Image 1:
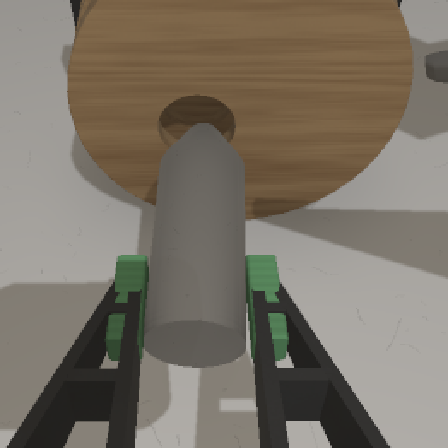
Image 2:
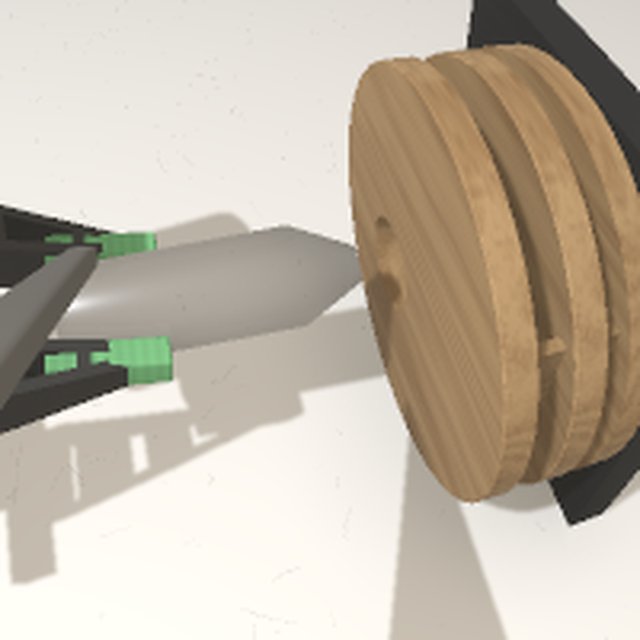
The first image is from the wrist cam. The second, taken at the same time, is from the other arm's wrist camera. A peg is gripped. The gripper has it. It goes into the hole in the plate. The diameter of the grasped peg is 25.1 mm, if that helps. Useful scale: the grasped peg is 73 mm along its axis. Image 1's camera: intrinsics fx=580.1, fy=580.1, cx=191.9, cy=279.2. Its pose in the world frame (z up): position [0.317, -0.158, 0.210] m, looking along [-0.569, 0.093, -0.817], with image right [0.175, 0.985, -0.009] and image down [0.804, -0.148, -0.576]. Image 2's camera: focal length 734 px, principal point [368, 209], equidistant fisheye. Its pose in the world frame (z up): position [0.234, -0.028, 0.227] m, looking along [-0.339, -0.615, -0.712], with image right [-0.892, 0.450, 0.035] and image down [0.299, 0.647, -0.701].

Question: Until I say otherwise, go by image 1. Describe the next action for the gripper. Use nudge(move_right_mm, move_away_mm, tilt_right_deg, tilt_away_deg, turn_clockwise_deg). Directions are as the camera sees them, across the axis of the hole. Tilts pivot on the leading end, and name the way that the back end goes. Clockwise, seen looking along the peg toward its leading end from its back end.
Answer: nudge(-2.1, 5.4, 2, -2, 0)
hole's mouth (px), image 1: [196, 127]
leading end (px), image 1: [203, 134]
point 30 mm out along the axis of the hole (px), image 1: [197, 194]
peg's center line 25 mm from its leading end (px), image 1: [200, 195]
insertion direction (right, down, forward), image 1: [0.00, -0.82, 0.58]
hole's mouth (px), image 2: [390, 264]
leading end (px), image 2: [356, 263]
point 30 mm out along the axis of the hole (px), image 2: [274, 287]
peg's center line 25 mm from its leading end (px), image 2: [256, 283]
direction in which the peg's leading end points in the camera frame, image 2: [0.97, -0.18, 0.17]
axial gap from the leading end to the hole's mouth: 9.6 mm
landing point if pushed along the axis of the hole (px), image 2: [393, 256]
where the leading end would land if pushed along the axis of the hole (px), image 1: [203, 114]
